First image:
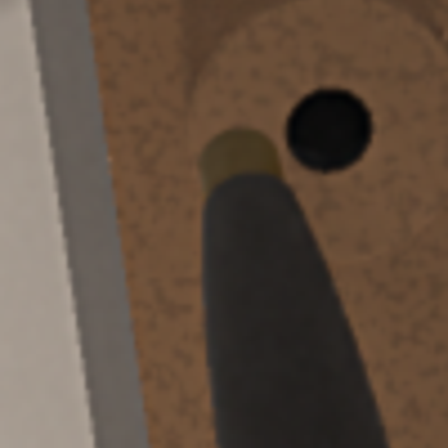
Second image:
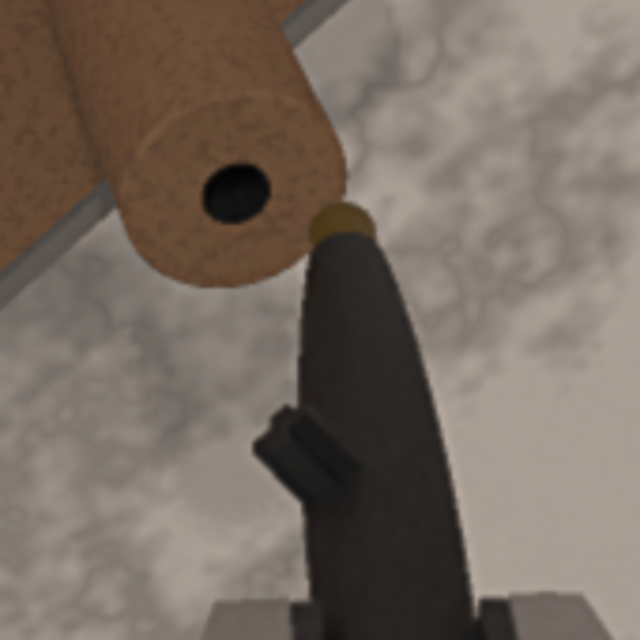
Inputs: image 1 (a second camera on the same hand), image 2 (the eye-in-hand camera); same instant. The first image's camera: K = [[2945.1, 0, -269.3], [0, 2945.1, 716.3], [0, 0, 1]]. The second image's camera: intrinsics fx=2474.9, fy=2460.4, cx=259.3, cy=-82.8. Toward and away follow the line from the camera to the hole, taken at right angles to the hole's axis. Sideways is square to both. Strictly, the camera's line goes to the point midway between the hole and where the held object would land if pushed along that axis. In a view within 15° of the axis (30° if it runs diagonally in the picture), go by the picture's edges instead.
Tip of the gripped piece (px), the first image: (238, 162)
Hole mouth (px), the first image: (329, 130)
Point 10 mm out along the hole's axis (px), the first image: (338, 164)
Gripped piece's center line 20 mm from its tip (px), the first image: (276, 333)
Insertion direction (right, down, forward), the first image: [0.13, -0.39, 0.91]
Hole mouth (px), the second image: (236, 193)
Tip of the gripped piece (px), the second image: (342, 231)
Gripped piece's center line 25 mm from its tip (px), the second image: (363, 388)
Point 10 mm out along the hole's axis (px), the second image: (267, 265)
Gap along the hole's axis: 11.1 mm
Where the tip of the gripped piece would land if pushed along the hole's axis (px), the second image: (304, 153)
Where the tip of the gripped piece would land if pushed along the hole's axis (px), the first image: (233, 124)

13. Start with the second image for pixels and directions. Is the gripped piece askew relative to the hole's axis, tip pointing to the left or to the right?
Right

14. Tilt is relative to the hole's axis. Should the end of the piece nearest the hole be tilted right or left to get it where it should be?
left

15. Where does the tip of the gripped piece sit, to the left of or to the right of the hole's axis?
Right

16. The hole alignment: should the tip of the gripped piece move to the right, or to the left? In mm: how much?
Left, 5.9 mm

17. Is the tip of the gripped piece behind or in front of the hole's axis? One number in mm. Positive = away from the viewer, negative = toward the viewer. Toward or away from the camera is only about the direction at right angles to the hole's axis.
-0.7

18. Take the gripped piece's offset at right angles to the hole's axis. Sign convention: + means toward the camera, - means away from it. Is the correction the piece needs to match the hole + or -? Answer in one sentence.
The correction is -.

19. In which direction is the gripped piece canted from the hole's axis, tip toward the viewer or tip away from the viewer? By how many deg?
Away, 14°

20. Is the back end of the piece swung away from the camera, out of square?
No

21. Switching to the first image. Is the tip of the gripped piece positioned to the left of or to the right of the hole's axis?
Left

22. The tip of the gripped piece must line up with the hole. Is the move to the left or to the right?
Right

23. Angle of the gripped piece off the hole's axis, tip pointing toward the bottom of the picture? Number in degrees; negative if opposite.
-15

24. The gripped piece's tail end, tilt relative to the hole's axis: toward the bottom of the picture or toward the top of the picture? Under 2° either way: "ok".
Down
